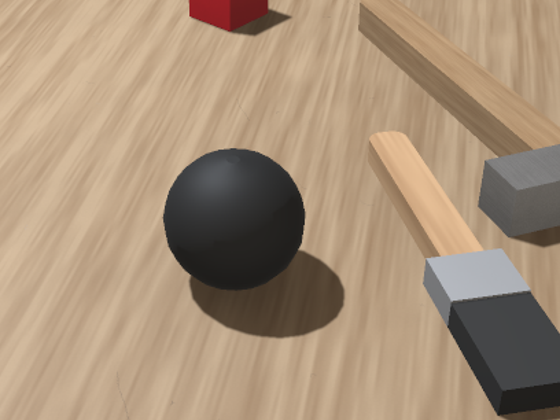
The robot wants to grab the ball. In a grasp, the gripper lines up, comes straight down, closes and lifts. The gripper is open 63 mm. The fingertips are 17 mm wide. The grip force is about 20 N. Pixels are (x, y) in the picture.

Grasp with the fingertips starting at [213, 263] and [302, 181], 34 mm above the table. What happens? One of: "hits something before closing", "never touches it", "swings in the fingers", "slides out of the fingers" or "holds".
holds
